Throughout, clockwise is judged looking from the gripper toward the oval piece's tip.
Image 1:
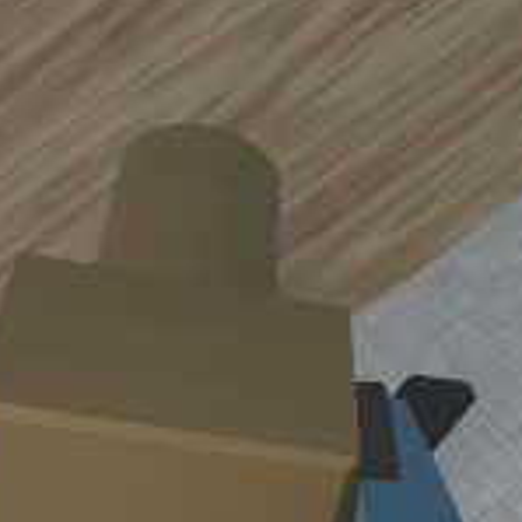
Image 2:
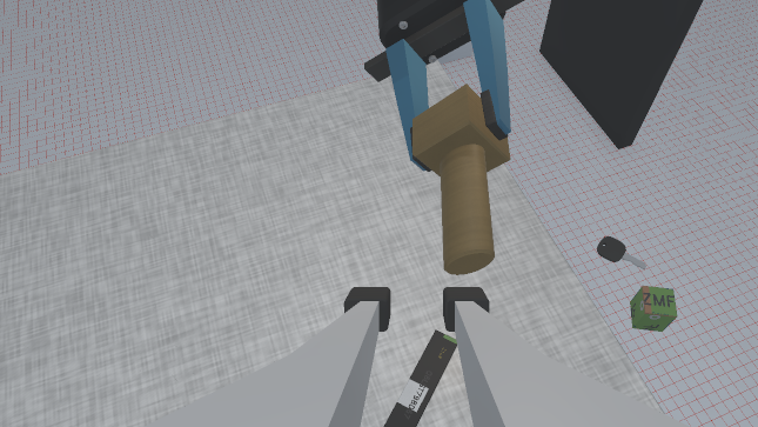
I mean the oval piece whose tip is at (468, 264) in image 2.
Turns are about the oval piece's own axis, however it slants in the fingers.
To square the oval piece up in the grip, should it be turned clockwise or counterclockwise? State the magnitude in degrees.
counterclockwise, 7.3°
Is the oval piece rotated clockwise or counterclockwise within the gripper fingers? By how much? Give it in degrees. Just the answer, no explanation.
clockwise, 7.3°
